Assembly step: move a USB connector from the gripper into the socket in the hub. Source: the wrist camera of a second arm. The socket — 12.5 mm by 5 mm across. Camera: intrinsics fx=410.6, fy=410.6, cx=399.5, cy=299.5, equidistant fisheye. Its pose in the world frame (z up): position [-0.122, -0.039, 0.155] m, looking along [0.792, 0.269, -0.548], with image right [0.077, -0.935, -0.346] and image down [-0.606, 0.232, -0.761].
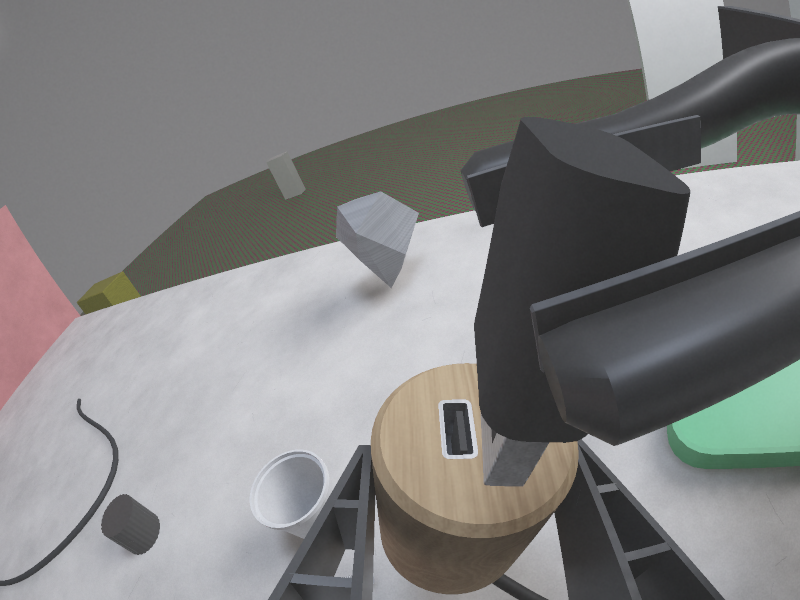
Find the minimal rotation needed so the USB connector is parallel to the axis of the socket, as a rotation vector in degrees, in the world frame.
[-3, -1, 0]
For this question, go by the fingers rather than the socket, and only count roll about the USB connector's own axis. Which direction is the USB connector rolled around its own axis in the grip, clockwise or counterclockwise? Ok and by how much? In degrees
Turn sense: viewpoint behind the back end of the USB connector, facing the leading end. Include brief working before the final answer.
Across its leading end, its midline runs from (481, 440) to (519, 442)
Square in the fingers, that would run from (481, 443) to (518, 440)
So it's rolled about 8° clockwise
So: clockwise, 8°
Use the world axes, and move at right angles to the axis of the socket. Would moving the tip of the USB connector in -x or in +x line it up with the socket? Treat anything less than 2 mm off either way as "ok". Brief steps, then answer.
Move right ≈ -6.6 mm, along [-0.23, -0.91, -0.34]
Move away from the camera ≈ 19.8 mm, along [0.97, -0.22, -0.08]
x: -6.6 × -0.23 + 19.8 × 0.97 = 20.7 mm
So: +x
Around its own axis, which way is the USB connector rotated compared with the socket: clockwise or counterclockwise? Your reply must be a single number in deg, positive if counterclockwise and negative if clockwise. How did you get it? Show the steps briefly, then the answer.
Across its leading end, its midline runs from (481, 440) to (519, 442)
Matched to the socket, that would run from (481, 442) to (518, 441)
So it's rolled about 5° clockwise
So: -5
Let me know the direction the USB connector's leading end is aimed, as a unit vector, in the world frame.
[-0.01, 0.40, -0.92]
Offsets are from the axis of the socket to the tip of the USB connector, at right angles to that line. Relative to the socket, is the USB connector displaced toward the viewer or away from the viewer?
Toward the viewer
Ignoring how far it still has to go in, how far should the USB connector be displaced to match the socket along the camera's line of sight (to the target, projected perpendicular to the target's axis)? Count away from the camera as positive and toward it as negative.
+19.8 mm
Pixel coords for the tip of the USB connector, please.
(500, 441)
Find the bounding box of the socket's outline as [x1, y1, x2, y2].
[442, 402, 473, 455]
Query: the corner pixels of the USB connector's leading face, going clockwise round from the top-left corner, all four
(479, 400), (514, 403), (523, 487), (483, 486)
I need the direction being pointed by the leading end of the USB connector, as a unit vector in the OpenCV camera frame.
[-0.06, 0.80, 0.60]
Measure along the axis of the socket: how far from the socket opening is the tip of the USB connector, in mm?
27.0 mm
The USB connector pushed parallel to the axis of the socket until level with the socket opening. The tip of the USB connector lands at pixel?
(469, 526)
